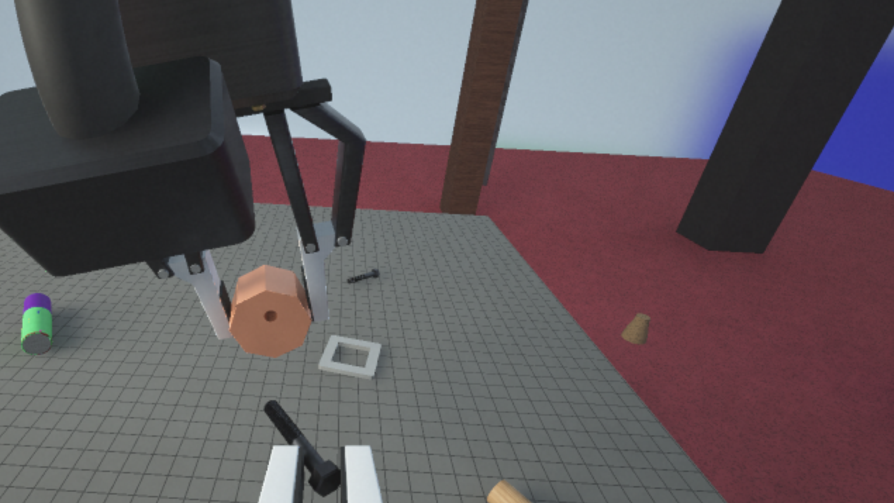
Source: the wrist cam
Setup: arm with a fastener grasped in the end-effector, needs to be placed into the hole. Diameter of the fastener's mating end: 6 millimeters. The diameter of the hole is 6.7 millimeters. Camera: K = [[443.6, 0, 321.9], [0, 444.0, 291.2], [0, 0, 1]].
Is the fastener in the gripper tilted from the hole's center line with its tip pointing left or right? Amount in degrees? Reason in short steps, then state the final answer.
Tip at (270, 406)
30 mm back along its center line: (311, 459)
If it were straight, that would be at (272, 474)
The difference has a component of 40.1 px right
At about 3.11 px/mm, that's 40.1 / 3.11 = 12.9 mm
Its tail end leans asin(12.9 / 30) = 25° that way, so its tip points left
Answer: Left, 25°
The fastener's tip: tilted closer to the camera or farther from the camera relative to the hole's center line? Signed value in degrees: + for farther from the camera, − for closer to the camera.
4
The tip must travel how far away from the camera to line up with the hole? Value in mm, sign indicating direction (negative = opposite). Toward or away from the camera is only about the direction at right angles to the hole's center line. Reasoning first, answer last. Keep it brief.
Tip at (270, 406), hole at (270, 316)
Gap along the axis ≈ 61.6 mm
Pushed straight in, it lands at (267, 316)
Its miss has a component of 0.1 px farther from the camera
Scale that way ≈ 1.69 px/mm
Offset = 0.1 / 1.69 = 0.1 mm
Answer: -0.1
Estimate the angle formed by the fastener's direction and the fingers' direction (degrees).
34°
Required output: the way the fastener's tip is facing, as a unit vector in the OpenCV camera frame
[-0.54, -0.39, 0.75]
